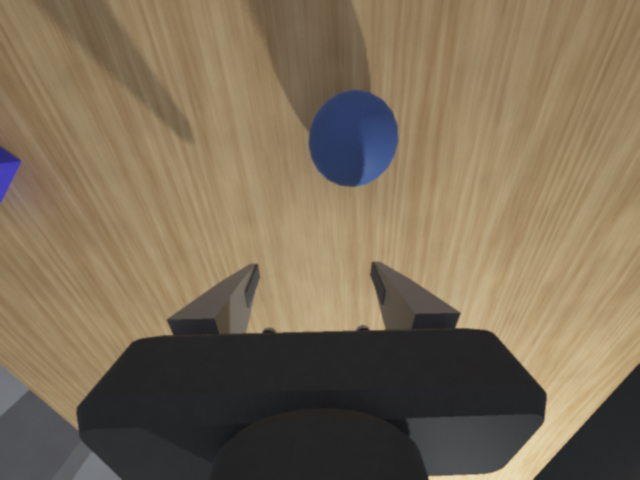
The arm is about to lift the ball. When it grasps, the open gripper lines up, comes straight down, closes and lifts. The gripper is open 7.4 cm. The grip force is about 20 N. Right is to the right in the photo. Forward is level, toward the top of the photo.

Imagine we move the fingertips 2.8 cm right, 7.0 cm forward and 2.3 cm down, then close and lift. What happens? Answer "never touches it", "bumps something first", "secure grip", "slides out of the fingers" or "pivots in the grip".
secure grip

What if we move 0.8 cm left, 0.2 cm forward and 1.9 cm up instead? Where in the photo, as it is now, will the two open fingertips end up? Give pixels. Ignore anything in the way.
(237, 287) and (365, 284)

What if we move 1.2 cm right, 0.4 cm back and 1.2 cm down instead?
(279, 265) and (382, 263)

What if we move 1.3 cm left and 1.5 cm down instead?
(246, 258) and (348, 257)

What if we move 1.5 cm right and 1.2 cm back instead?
(283, 284) and (390, 282)

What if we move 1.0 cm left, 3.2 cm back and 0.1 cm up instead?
(250, 308) and (352, 306)

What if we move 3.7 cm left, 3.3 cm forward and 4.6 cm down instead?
(218, 202) and (314, 201)
